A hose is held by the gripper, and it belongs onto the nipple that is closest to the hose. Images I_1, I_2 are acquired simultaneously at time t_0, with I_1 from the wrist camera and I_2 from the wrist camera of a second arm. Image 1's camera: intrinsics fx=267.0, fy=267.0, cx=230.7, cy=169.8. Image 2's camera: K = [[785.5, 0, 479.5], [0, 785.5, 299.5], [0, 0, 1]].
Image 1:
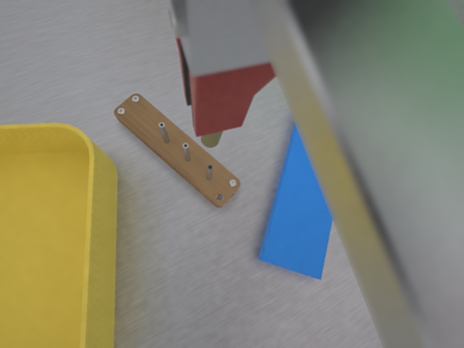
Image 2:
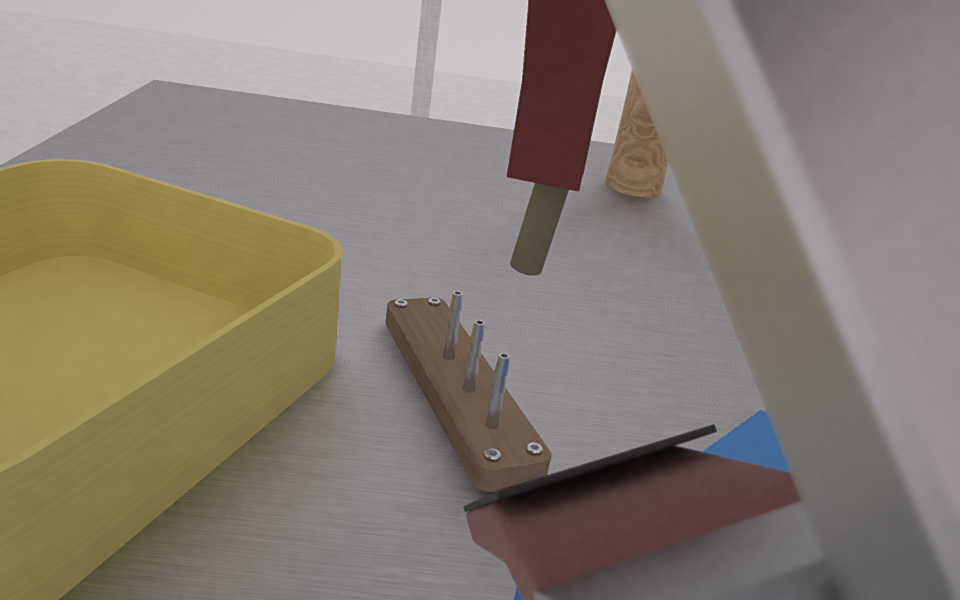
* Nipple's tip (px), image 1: x=210, y=166
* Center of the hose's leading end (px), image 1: x=209, y=139
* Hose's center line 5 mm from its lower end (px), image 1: x=211, y=135
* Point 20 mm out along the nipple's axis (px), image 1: x=211, y=156
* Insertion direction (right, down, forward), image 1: [-0.10, 0.28, 0.96]
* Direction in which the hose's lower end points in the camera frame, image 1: [-0.20, 0.32, 0.93]
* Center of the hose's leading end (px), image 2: x=525, y=268
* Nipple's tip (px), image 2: x=504, y=355
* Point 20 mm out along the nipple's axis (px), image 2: x=514, y=299
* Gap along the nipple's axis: 27.9 mm
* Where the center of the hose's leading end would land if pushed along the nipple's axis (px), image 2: x=511, y=345
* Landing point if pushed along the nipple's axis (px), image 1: x=209, y=156
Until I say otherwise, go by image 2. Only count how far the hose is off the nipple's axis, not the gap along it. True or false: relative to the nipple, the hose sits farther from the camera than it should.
True
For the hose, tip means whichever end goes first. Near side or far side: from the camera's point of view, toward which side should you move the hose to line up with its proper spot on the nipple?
Near side
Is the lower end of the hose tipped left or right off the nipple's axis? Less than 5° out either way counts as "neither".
Left
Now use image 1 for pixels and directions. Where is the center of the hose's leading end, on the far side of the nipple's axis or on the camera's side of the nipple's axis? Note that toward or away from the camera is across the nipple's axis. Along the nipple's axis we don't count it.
Far side
